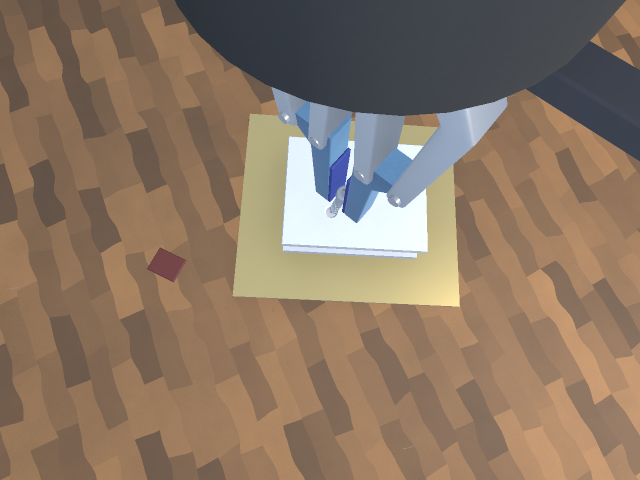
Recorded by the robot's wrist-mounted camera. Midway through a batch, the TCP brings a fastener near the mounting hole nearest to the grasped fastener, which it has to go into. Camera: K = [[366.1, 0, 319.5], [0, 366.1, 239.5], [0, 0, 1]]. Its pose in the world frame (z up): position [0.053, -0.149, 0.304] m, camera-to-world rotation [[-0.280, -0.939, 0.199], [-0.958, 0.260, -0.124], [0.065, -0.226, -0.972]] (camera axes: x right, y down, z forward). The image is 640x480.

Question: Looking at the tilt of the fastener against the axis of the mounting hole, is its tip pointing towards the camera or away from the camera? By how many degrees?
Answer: 2 degrees away
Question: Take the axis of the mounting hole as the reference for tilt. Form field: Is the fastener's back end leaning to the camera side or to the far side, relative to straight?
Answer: The back end leans 2° to the camera side.
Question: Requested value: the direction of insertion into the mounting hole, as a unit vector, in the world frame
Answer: [0.00, 0.00, -1.00]
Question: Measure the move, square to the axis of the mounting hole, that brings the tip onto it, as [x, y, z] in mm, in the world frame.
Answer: [1.5, 0.1, 0.0]
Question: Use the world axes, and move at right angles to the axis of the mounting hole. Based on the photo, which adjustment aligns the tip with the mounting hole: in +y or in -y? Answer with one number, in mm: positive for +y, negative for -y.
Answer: 0
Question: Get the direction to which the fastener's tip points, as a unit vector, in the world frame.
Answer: [0.08, 0.05, -1.00]
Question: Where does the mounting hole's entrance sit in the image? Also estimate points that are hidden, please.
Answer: (331, 211)
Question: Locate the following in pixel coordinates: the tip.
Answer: (333, 209)
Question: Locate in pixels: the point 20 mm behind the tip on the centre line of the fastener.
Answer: (340, 200)
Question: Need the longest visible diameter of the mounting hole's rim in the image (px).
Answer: 10
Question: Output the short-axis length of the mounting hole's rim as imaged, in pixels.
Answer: 10
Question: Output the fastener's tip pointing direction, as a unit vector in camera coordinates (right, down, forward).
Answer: [-0.14, 0.17, 0.98]
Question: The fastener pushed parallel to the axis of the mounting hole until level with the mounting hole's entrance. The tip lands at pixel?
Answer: (332, 213)
